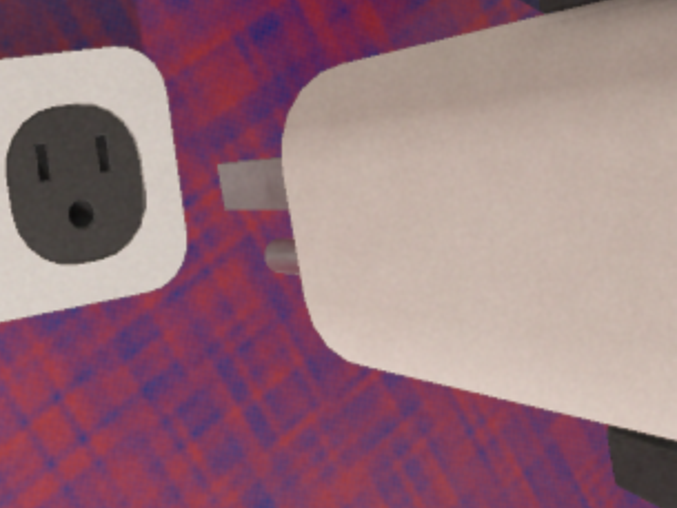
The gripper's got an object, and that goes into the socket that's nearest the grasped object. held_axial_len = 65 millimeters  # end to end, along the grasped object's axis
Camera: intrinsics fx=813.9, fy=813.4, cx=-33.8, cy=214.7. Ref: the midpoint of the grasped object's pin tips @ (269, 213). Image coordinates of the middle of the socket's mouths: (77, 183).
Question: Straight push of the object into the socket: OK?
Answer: No. Twist the object 3° clockwise, as seen from its rear end. Move the object 6.2 mm toward the top of the picture and 7.5 mm to the near side. Then push it straight in.
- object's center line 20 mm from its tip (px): (381, 213)
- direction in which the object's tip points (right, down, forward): [-0.28, 0.00, 0.96]
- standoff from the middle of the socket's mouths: 48.3 mm
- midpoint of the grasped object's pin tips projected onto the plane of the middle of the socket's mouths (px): (114, 214)
